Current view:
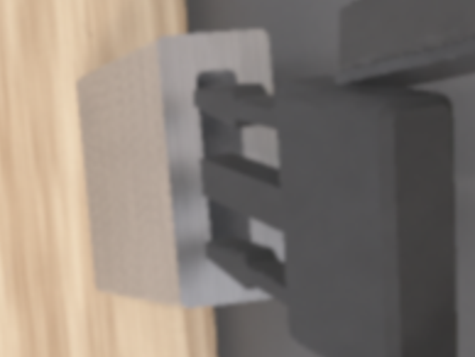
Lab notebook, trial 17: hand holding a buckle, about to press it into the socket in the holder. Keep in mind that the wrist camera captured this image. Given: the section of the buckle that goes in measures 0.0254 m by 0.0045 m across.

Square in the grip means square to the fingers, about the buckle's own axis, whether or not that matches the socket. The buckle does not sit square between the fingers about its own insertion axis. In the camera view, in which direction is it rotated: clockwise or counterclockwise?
Counterclockwise
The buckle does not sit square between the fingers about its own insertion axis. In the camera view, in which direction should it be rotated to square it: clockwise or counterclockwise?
Clockwise
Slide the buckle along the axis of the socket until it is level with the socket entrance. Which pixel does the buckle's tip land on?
(198, 175)
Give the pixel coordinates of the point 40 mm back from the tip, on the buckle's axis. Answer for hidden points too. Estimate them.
(381, 240)
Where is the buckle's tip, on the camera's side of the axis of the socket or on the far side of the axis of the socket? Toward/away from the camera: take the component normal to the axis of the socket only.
Camera's side
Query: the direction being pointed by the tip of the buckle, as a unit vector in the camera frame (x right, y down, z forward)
[-0.22, -0.22, 0.95]
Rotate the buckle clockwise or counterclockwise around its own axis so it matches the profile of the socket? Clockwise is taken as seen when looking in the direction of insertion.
Clockwise
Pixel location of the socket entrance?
(224, 167)
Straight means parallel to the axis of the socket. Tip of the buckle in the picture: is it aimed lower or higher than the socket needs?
higher
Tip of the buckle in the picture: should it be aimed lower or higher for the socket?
lower
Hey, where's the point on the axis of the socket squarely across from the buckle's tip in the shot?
(243, 165)
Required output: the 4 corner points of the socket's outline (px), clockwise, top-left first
(194, 71), (236, 68), (254, 263), (213, 267)
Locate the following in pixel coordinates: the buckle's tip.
(215, 173)
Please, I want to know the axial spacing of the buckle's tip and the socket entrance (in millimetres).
6.1 mm
